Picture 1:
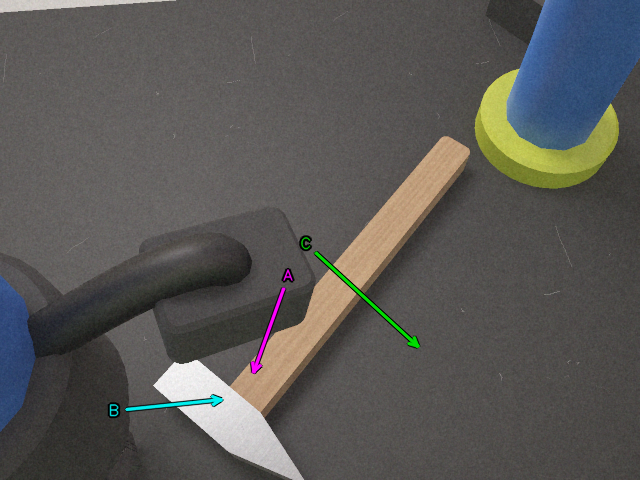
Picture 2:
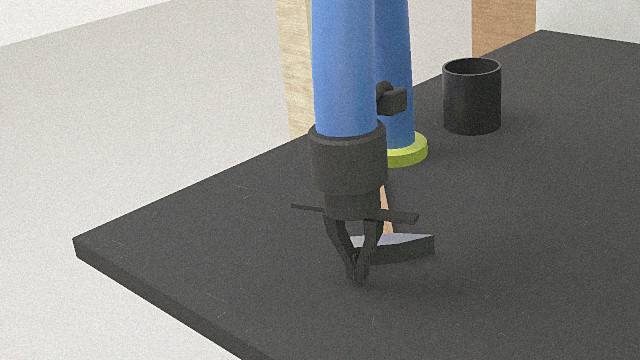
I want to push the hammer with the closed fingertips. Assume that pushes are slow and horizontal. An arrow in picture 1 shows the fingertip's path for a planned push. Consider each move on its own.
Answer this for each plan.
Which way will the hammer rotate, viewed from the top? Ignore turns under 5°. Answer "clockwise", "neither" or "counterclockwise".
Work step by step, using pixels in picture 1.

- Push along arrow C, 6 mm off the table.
Center of mass: (245, 394)
Path: (316, 253) to (417, 346)
Looking along the push, its line passes 87 mm left of the center of mass.
Pushing on the left turns it clockwise.
Answer: clockwise

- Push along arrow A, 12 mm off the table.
Center of mass: (245, 394)
Path: (283, 288) to (253, 371)
The line of the push goes through the center of mass.
The fingertip meets that side 69° from head-on, so it slides along it, and the force ends up left of the center of mass.
That turns it clockwise.
Answer: clockwise
